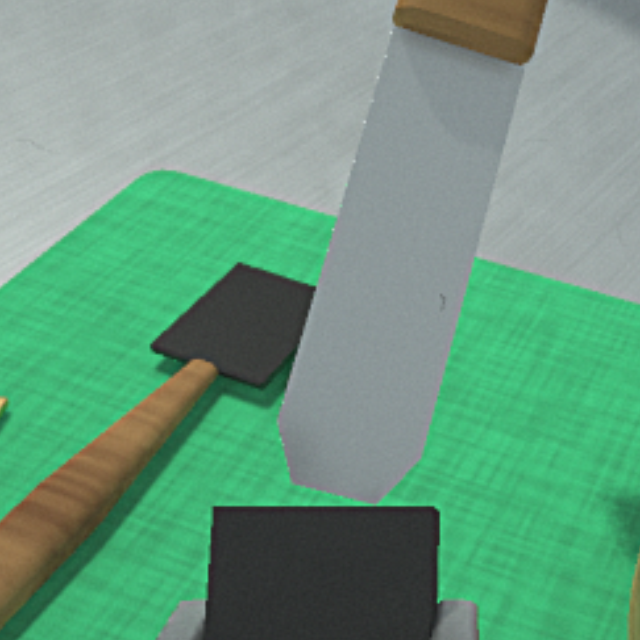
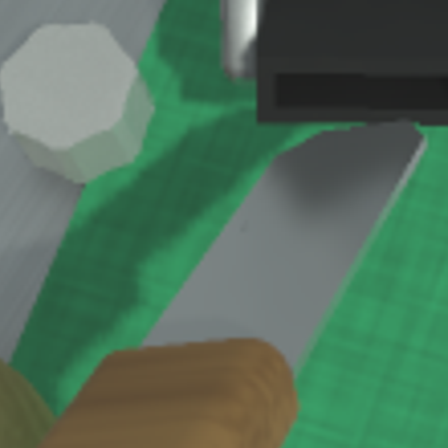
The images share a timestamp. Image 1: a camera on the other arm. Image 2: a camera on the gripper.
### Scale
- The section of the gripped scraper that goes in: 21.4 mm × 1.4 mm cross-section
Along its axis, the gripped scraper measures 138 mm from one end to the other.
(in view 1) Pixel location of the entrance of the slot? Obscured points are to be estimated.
[329, 508]
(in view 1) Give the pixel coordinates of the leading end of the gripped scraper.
[334, 494]
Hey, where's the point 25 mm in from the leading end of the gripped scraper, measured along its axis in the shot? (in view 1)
[380, 327]
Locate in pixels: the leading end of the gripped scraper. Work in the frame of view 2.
[365, 127]
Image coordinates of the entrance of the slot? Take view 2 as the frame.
[365, 91]
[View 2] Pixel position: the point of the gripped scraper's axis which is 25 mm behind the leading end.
[316, 203]
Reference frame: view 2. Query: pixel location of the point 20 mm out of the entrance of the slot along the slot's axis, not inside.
[362, 152]
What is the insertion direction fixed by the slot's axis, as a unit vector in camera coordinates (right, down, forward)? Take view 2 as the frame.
[-0.02, -0.38, 0.93]
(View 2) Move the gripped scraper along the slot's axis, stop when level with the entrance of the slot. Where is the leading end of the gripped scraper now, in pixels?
[366, 120]
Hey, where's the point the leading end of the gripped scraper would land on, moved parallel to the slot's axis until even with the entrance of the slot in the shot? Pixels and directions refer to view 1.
[333, 511]
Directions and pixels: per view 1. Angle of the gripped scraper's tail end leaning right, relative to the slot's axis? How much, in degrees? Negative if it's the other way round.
13
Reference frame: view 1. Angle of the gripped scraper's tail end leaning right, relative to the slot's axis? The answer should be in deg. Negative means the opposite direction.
13
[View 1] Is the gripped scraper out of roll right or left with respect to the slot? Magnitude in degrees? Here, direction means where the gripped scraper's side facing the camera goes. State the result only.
14 degrees right
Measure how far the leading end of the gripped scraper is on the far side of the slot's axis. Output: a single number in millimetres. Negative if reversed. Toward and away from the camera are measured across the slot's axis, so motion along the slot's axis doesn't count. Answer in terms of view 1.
4.4
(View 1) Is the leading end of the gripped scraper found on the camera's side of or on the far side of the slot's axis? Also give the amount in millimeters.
4.4 mm to the far side
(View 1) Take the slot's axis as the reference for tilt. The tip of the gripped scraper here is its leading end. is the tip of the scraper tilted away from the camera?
yes
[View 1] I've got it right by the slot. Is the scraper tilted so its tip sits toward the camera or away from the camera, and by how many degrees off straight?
Tip away from the camera, 3°
